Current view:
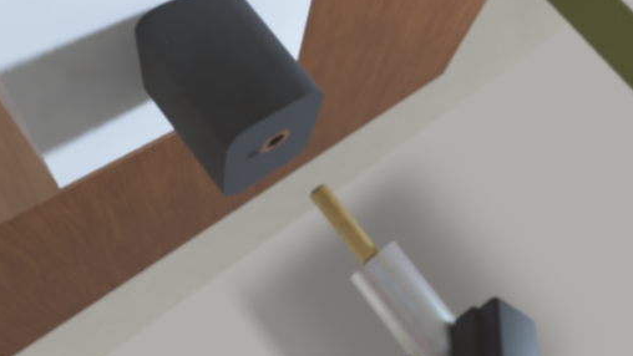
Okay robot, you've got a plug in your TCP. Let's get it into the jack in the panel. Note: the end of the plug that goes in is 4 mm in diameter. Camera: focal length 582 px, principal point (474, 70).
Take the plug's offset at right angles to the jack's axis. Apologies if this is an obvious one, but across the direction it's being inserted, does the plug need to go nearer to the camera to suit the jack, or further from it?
further
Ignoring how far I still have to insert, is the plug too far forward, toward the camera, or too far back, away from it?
It's too far forward.
